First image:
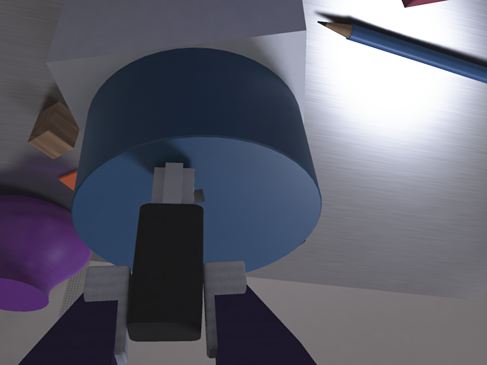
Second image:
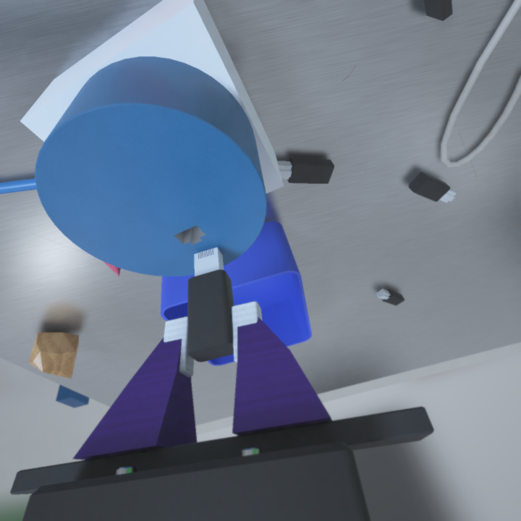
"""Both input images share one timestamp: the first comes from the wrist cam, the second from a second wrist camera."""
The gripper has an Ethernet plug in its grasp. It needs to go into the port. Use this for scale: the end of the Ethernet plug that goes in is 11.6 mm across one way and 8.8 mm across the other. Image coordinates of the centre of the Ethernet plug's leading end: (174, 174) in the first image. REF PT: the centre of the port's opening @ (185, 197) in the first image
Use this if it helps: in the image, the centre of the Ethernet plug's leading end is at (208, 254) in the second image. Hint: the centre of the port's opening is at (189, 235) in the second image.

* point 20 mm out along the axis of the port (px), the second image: (187, 270)
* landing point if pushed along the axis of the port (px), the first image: (174, 170)
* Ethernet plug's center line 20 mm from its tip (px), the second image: (210, 289)
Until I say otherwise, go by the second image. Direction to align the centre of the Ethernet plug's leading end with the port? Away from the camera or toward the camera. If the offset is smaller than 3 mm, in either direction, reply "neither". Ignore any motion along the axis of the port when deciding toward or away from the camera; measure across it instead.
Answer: toward
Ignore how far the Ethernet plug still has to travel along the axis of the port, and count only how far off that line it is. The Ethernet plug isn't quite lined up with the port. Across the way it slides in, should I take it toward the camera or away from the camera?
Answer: toward
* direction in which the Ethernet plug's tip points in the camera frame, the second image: [-0.16, -0.77, 0.62]
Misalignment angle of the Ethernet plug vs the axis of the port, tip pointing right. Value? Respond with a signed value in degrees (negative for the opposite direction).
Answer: -2
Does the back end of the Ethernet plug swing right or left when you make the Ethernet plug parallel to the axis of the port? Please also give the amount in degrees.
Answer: left, 2°
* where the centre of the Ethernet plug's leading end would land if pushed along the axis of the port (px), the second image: (208, 252)
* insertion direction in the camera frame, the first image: [-0.09, -0.77, 0.63]
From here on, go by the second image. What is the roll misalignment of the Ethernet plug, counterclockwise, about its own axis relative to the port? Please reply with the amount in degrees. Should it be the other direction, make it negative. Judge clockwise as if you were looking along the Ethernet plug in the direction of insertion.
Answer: -10
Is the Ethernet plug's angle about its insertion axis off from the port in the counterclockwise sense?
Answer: No.
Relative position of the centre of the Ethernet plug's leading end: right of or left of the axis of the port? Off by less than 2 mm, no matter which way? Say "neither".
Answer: right
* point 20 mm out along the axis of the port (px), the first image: (186, 250)
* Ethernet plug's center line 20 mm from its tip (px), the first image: (171, 230)
